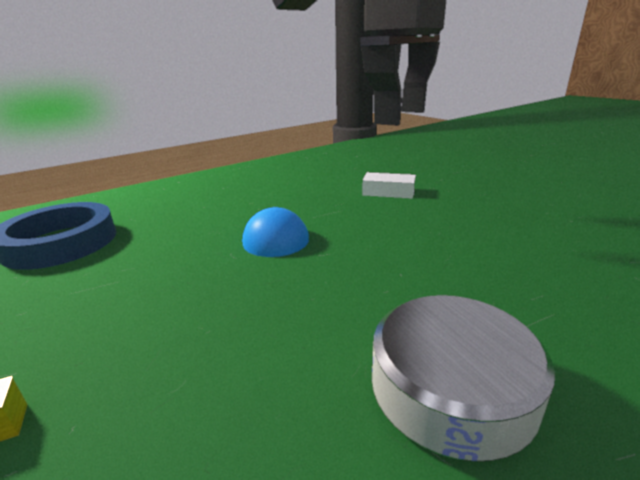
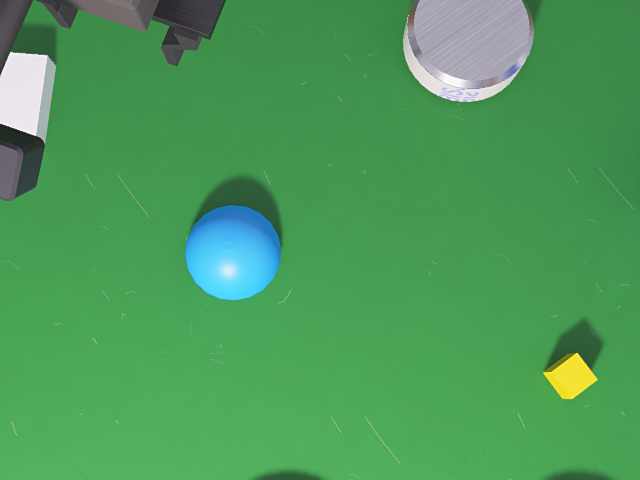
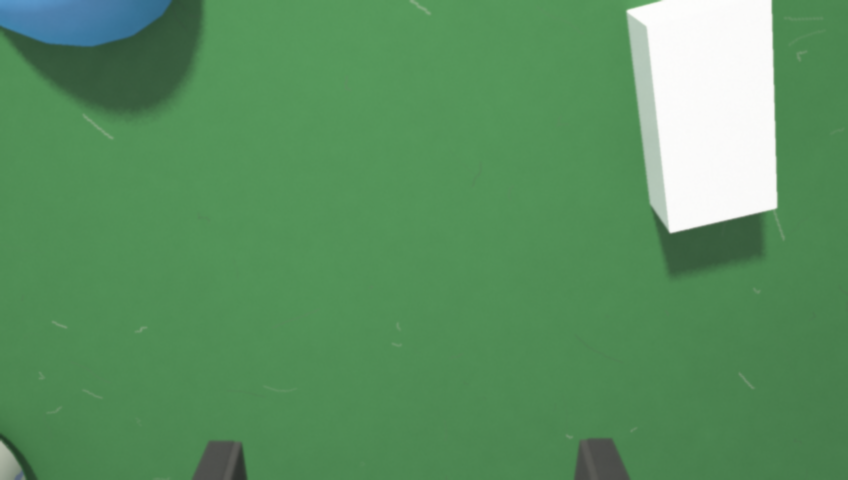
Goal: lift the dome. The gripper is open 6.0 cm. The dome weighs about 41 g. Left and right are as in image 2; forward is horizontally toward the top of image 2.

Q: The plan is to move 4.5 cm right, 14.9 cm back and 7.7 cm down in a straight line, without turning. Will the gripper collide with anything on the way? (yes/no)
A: no
